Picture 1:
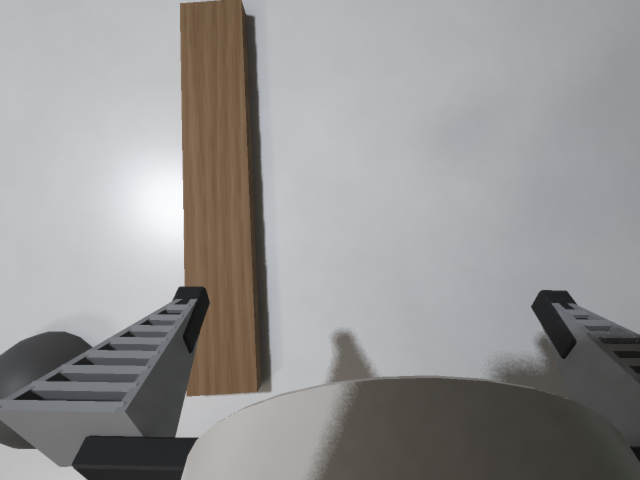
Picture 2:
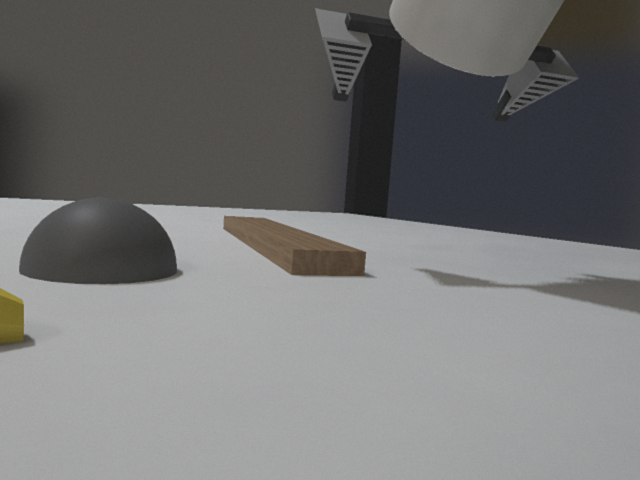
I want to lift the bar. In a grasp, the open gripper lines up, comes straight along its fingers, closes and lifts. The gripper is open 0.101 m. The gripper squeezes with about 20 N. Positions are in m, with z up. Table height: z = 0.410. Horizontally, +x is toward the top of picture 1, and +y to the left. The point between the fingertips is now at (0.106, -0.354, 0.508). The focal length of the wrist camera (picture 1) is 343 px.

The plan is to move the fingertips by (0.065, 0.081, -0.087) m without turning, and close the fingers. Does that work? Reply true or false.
true

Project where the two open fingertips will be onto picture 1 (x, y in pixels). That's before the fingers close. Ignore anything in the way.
(127, 177) and (297, 178)

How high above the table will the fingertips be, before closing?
0.010 m

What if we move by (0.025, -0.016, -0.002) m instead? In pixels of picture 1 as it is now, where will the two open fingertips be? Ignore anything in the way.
(261, 216) and (573, 218)

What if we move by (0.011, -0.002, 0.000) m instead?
(217, 259) and (539, 262)
